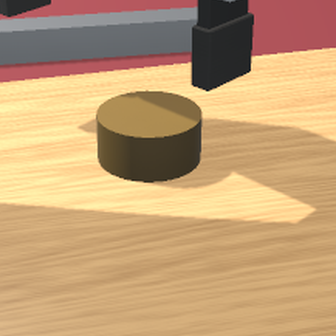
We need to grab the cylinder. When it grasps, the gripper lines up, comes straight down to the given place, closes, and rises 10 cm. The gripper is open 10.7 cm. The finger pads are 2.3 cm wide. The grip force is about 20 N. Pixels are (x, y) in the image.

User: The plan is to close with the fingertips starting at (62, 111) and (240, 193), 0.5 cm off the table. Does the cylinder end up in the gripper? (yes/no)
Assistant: yes
